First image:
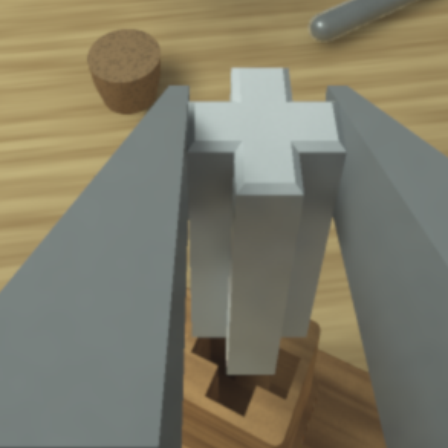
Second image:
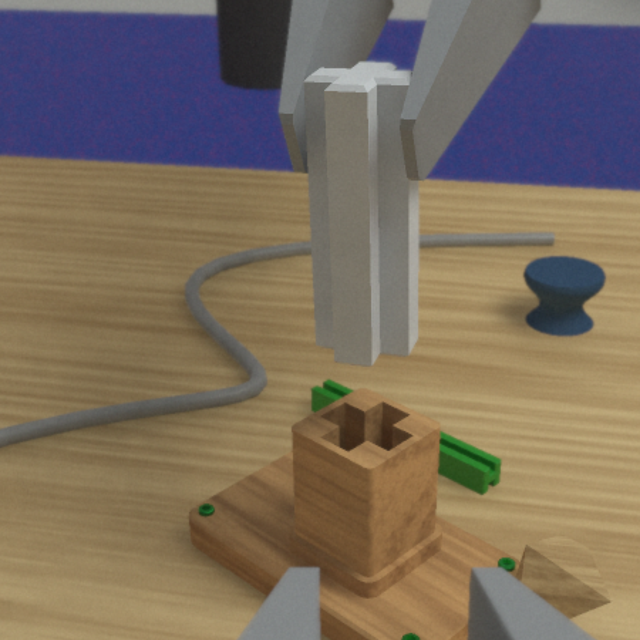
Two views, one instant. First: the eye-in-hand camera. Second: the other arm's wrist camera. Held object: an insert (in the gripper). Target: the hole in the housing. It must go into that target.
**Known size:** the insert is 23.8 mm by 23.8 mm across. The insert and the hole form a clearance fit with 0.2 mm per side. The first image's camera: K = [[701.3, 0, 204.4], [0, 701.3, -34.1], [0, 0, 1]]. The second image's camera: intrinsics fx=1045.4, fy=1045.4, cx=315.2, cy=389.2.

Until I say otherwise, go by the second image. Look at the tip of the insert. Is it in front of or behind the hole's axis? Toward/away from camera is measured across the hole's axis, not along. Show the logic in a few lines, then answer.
The second image: bottom at (367, 346), hole at (366, 425)
The first image: bottom at (247, 316), hole at (245, 355)
Let g be the gap along the axis, d the offset away from the second image's camera, and s the offset to the right in the second image
s ≈ 0.1 mm
In the second image it looks 20.0 mm out along the axis: 0.84 g + 0.54 d = 20.0
In the first image it looks 7.3 mm out along the axis: 0.37 g - 0.88 d - 0.31 s = 7.3
Solving: g = 23.0 mm, d = 1.3 mm
=> Behind
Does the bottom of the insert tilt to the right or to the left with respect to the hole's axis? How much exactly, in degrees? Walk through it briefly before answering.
Bottom at (367, 346)
50 mm back along its center line: (363, 150)
If it were straight, that would be at (368, 151)
The difference has a component of 5.4 px to the left
At about 4.41 px/mm, that's 5.4 / 4.41 = 1.2 mm
Its top leans asin(1.2 / 50) = 1° that way, so its bottom points to the right
=> 1 deg right
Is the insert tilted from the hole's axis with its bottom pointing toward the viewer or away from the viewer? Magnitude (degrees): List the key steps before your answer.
If it were straight, the insert would be seen about 62° from end-on
It's seen about 63° from end-on
Its top leans 63 - 62 = 1° away from the viewer, so its bottom points toward the viewer
=> 1 deg toward
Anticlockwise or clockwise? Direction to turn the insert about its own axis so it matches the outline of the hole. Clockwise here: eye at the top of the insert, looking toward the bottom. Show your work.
Across its bottom, its midline runs from (326, 341) to (408, 350)
Matched to the hole, that would run from (336, 333) to (399, 358)
So it's rolled about 26° anticlockwise
=> Clockwise
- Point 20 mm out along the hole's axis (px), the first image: (246, 316)
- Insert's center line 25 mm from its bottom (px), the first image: (252, 258)
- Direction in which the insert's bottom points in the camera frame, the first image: [0.00, 0.77, 0.64]
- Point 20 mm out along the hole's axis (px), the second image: (366, 358)
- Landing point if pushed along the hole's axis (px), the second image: (366, 423)
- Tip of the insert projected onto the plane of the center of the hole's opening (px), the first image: (246, 360)
